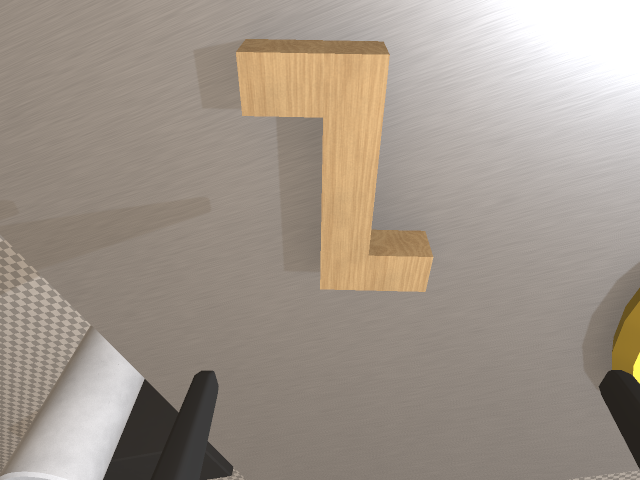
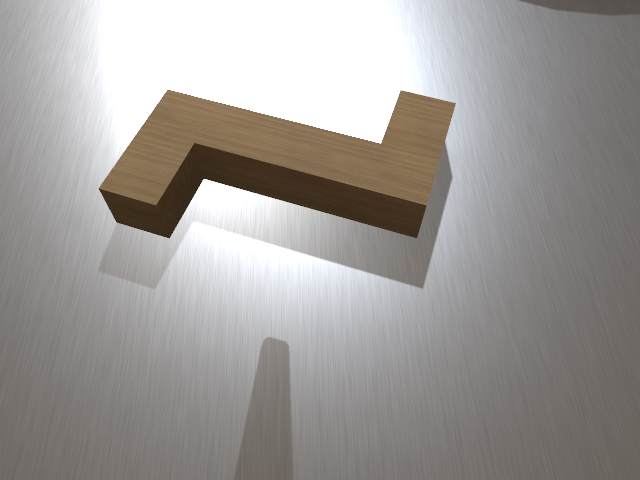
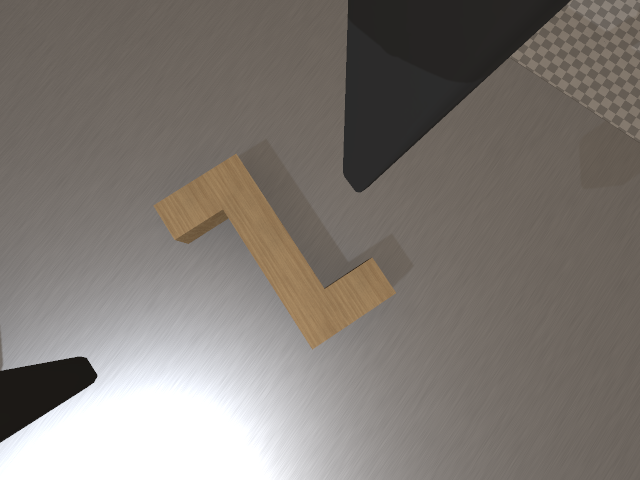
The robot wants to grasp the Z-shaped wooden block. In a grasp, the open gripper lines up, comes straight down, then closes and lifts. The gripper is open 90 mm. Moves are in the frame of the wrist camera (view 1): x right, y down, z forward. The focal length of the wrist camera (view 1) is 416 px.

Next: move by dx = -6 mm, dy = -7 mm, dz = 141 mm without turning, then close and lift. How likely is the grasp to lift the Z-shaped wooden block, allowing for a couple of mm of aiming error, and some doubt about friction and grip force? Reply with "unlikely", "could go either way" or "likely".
unlikely

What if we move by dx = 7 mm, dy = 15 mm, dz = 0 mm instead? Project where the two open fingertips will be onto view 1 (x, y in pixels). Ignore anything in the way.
[247, 441] and [634, 443]

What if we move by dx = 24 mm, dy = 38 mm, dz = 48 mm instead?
[317, 442] and [577, 443]
